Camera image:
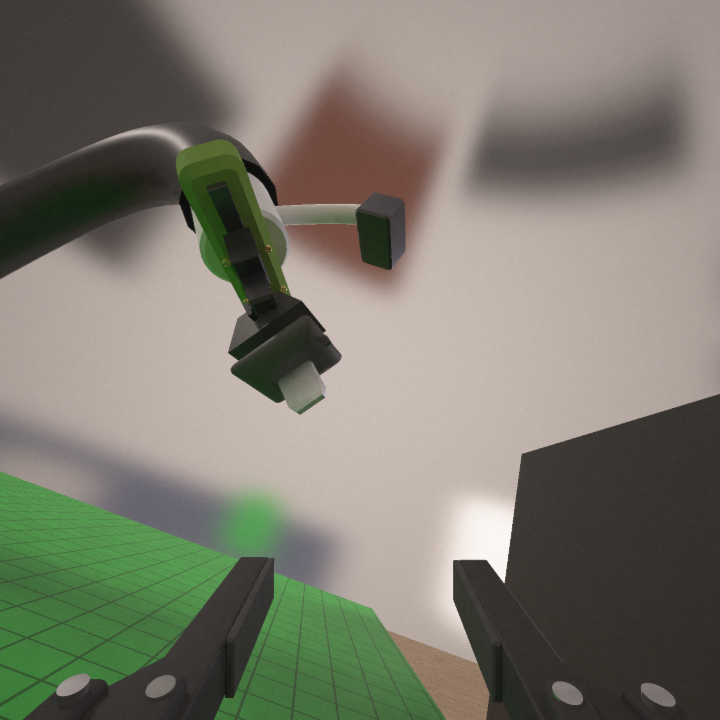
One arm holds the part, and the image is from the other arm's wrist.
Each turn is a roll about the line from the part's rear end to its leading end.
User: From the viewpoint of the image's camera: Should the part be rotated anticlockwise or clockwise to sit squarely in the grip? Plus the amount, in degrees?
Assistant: 16 degrees clockwise
